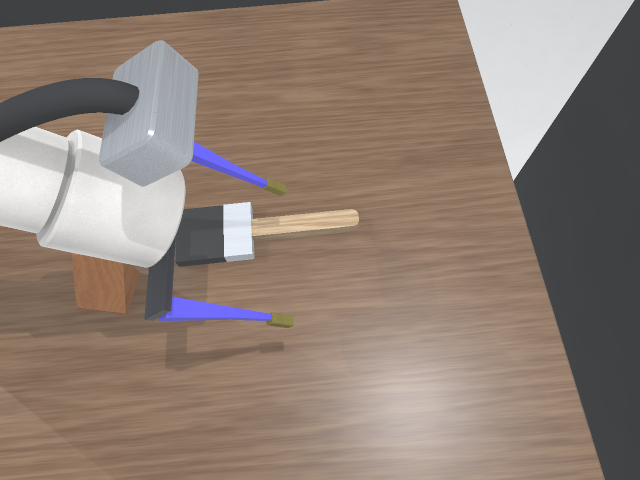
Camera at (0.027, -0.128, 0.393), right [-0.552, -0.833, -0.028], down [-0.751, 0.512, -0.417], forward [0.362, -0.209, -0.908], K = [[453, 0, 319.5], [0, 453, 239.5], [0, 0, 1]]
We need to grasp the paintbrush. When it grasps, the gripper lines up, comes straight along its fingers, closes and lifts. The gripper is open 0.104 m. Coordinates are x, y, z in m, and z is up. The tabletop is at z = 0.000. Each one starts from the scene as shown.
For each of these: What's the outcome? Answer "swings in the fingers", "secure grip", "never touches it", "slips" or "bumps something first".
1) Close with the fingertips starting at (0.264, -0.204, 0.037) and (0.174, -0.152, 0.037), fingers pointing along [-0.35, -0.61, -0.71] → never touches it
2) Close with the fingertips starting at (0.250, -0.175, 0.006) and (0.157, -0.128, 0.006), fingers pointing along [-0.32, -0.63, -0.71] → bumps something first
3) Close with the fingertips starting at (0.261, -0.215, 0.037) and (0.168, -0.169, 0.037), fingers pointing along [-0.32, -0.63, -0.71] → never touches it
